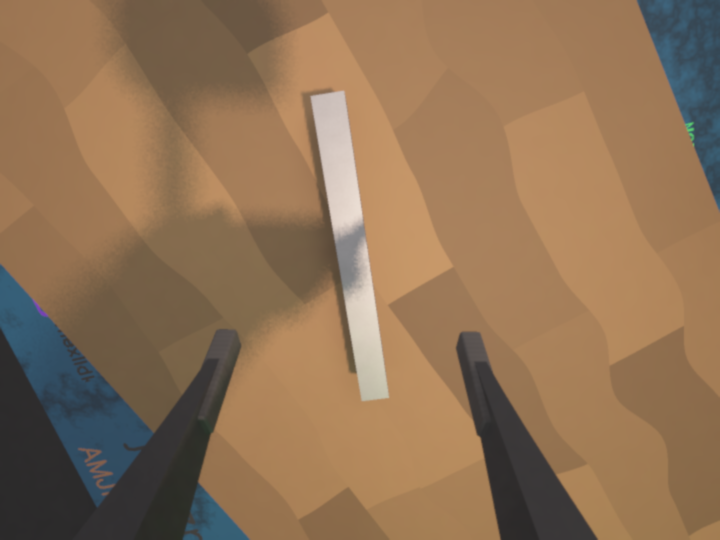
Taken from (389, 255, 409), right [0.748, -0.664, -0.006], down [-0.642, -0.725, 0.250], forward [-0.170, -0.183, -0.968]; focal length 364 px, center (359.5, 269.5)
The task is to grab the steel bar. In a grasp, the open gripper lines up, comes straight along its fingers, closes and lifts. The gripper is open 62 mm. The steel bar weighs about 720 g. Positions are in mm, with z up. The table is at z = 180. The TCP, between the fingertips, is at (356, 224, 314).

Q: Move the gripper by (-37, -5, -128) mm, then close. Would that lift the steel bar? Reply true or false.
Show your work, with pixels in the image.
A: Open fingertips: (269, 292) and (365, 293)
Their height above the table: 6 mm
Way in: a finger hits the steel bar at (374, 332).
Answer: false
